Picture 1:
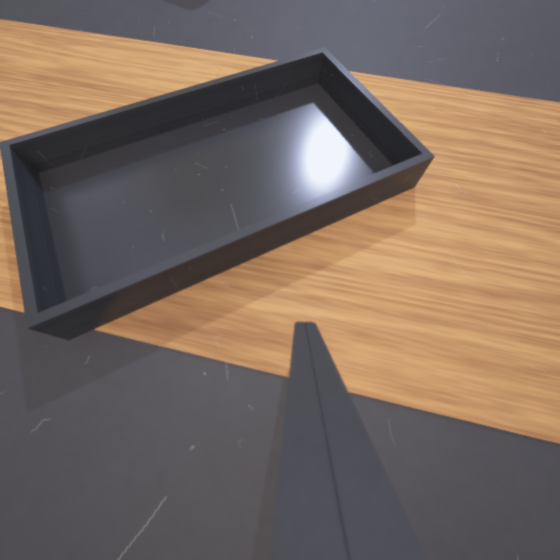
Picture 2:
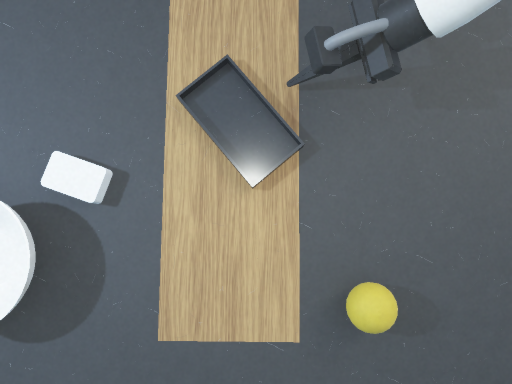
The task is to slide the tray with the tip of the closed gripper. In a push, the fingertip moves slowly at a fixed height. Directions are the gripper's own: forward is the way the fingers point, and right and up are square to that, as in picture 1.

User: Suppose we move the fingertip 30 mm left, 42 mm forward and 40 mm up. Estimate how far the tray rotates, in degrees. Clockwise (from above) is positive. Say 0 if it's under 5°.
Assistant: 0

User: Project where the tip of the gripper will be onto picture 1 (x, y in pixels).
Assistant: [236, 199]

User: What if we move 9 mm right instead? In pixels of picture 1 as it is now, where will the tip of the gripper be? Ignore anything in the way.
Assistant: [328, 325]

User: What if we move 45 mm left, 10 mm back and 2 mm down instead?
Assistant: [174, 344]
